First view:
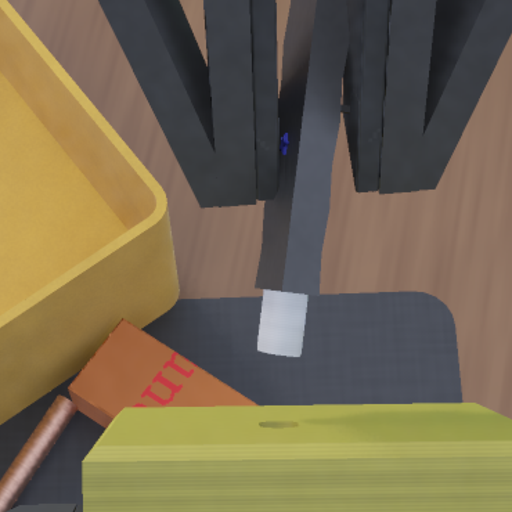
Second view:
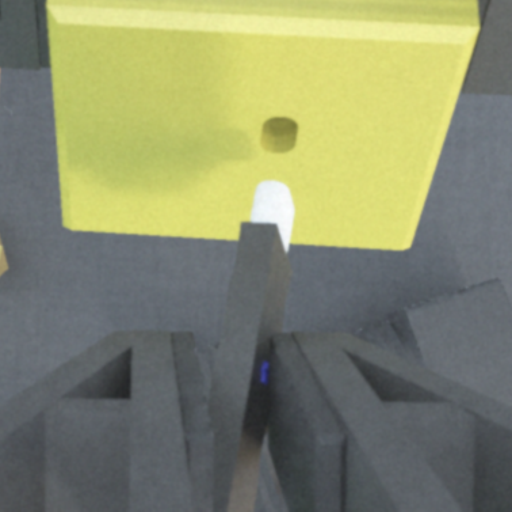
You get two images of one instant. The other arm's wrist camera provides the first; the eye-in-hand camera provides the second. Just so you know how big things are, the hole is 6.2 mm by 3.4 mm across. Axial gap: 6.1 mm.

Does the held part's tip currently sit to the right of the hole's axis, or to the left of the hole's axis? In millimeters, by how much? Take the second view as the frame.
0.2 mm left
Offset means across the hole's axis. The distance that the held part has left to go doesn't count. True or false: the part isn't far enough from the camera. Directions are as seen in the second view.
False
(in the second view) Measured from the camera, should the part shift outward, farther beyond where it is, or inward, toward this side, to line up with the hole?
Inward
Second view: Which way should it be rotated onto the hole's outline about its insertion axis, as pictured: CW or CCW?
CW
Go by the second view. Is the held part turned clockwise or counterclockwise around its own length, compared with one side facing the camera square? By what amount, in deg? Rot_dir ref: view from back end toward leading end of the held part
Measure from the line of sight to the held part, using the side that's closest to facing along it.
15° counterclockwise
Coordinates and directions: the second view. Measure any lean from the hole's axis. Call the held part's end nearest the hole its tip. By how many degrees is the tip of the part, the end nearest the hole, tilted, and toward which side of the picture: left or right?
8° to the right
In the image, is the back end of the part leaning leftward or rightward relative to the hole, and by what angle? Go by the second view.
Leftward, 8°
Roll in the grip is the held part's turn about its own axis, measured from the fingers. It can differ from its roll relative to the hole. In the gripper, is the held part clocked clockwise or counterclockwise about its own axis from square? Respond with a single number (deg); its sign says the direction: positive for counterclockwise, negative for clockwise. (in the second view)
15
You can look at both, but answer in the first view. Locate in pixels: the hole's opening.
[278, 424]
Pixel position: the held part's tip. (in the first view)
[278, 353]
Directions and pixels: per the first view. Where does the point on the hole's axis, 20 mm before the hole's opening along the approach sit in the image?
[275, 194]
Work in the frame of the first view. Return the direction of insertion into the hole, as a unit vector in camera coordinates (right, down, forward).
[0.02, 1.00, 0.02]
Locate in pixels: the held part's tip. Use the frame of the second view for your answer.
[275, 198]
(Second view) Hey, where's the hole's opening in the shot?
[279, 135]
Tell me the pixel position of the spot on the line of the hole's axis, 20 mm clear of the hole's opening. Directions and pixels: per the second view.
[276, 322]
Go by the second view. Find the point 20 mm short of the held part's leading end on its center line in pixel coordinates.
[242, 390]
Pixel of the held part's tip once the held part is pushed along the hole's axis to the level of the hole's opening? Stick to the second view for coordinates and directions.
[276, 144]
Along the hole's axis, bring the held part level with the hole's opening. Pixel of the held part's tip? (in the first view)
[279, 422]
